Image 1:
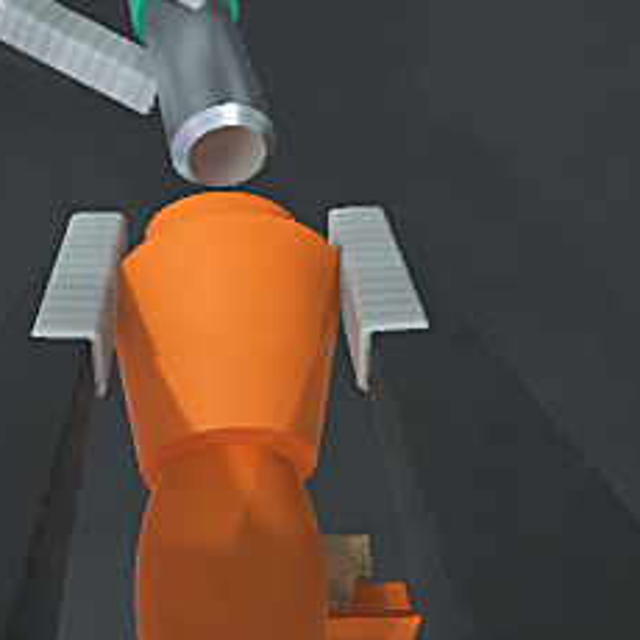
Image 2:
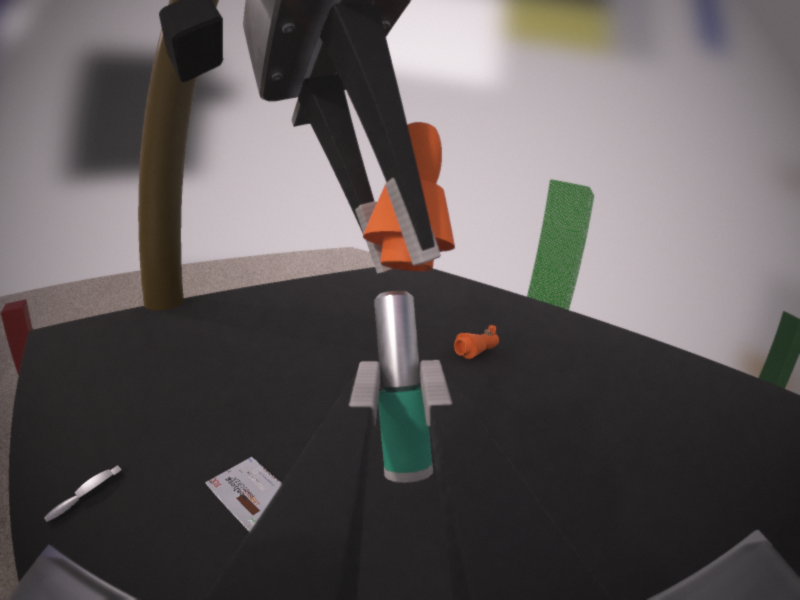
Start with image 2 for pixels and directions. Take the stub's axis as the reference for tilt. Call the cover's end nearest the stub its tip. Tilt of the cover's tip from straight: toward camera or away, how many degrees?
Away, 5.7°
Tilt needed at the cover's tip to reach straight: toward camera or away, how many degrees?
Toward, 5.7°
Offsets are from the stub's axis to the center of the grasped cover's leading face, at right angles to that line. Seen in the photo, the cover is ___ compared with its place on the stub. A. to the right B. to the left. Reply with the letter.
A
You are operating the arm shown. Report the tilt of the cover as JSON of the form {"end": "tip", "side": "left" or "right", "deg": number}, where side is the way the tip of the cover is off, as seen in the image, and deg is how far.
{"end": "tip", "side": "left", "deg": 11.1}
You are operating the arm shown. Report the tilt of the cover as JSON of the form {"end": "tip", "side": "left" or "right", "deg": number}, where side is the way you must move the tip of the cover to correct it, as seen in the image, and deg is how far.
{"end": "tip", "side": "right", "deg": 11.1}
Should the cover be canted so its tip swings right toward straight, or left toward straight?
Right
